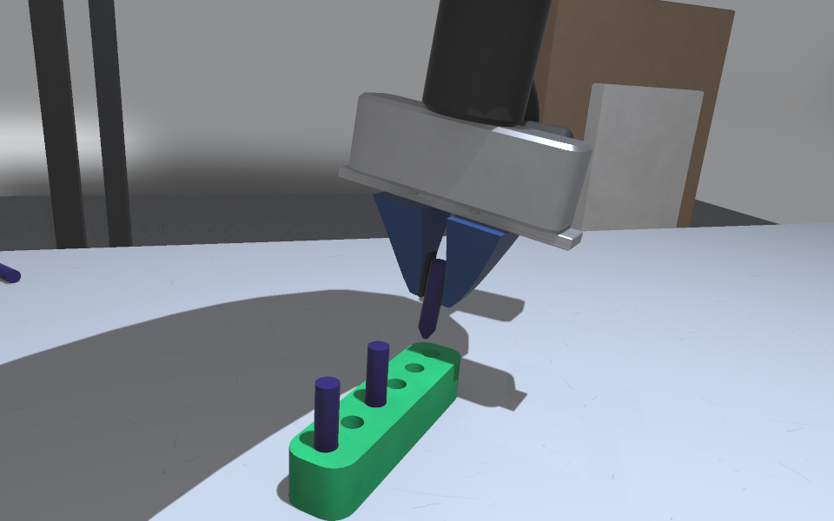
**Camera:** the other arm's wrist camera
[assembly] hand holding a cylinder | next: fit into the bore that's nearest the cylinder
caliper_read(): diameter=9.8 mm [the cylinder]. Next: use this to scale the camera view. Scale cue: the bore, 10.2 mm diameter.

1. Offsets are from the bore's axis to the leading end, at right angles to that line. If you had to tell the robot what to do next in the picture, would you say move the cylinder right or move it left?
I'd say move it right.
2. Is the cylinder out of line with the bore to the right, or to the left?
left
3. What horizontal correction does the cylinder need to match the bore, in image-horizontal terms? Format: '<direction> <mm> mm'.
right 4.0 mm
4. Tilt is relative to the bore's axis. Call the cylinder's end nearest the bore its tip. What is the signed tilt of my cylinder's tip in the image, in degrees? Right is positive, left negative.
-6.4°
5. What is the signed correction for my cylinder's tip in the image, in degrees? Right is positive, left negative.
6.4°
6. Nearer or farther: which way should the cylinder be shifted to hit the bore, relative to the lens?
Nearer
